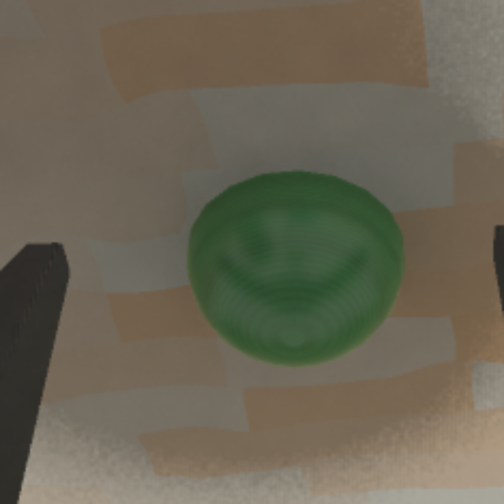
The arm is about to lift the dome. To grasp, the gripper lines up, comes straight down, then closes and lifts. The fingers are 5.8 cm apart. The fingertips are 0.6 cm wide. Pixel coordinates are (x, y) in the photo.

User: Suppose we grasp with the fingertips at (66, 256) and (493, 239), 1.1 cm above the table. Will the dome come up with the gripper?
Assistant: No
